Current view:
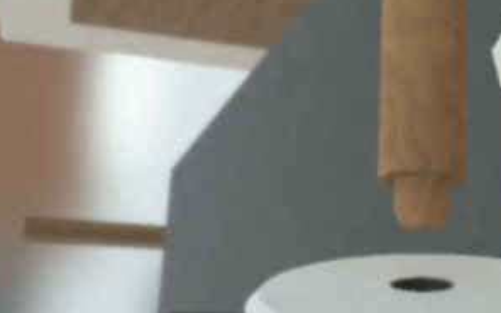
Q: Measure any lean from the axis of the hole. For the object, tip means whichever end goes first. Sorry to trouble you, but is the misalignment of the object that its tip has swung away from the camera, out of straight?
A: No
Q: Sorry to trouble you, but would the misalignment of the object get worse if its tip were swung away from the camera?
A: No
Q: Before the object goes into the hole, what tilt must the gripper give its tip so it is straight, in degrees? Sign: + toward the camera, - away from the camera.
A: -19°
